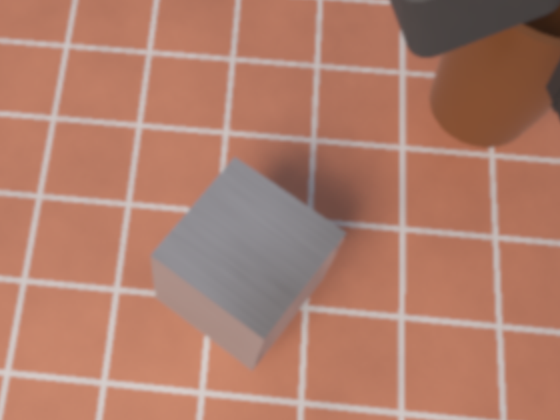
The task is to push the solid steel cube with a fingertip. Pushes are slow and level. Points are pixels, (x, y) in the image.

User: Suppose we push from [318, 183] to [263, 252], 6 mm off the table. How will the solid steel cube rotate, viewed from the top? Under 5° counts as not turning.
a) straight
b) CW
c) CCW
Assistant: a
